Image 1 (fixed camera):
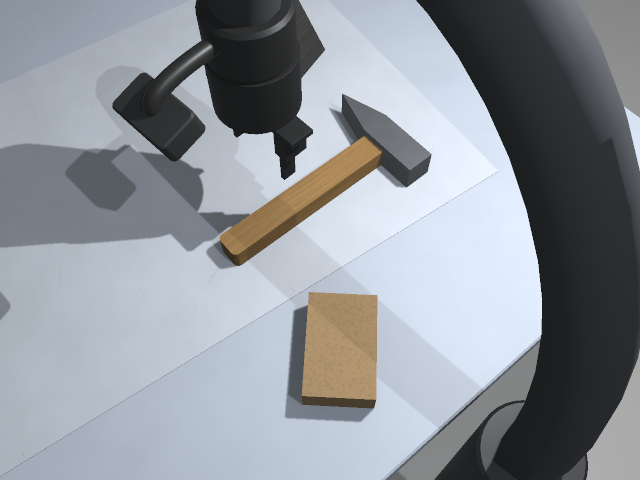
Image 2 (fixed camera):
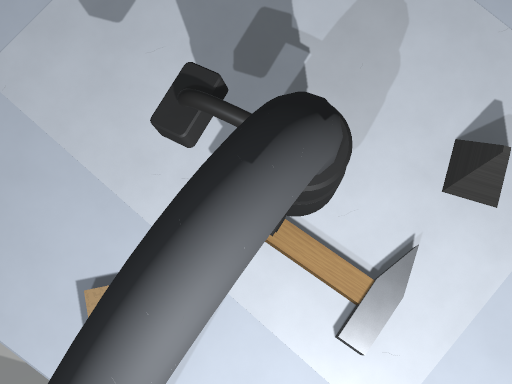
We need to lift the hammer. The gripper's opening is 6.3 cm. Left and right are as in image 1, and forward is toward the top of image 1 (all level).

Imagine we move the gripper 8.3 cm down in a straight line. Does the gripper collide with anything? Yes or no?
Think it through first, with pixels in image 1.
Path of the gripper's tip: [264, 153] to [270, 201]
Height above the table: 7.4 cm to -0.9 cm
After 5.2 cm, a finger hits the hammer at [287, 209].
Answer: Yes
